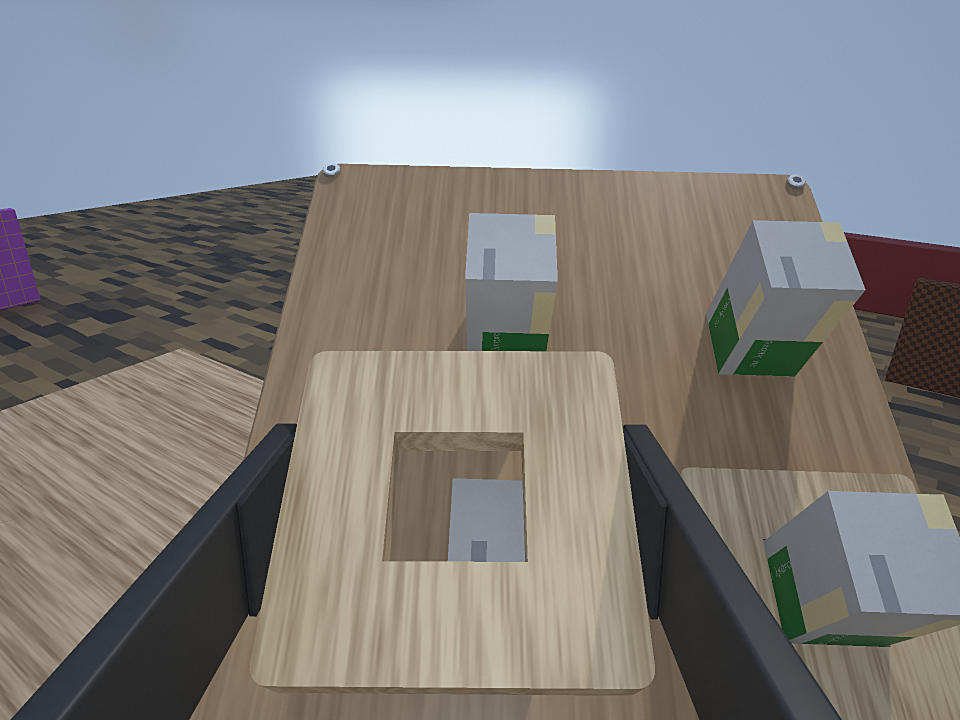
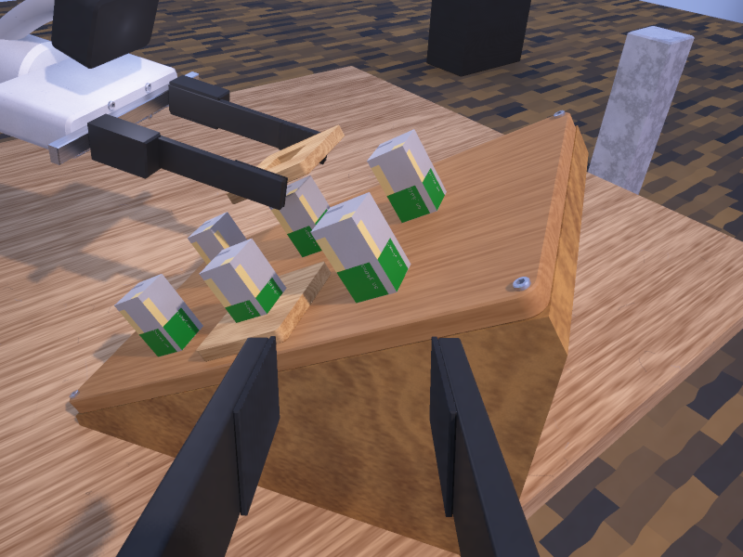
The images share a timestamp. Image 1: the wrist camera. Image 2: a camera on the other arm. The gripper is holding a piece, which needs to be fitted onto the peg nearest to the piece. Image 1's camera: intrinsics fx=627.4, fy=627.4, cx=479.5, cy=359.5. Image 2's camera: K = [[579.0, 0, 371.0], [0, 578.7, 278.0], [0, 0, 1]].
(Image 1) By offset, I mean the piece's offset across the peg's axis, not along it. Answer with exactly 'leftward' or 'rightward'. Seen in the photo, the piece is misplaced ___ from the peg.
leftward
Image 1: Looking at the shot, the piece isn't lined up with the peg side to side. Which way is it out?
Left
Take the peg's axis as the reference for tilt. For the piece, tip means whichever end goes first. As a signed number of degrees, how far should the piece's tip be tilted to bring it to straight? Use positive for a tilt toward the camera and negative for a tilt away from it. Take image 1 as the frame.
-2°
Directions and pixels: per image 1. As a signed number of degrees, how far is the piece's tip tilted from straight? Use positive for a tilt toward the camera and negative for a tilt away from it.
+2°
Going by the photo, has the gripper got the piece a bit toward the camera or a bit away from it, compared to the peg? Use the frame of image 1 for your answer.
A bit away from the camera, 1.9 mm.
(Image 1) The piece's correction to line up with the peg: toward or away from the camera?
Toward
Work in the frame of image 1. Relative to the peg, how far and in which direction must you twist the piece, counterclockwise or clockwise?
Twist it 2° clockwise.
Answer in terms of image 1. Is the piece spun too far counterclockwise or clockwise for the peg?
Counterclockwise
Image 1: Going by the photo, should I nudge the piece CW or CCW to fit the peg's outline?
Nudge it 2° CW.
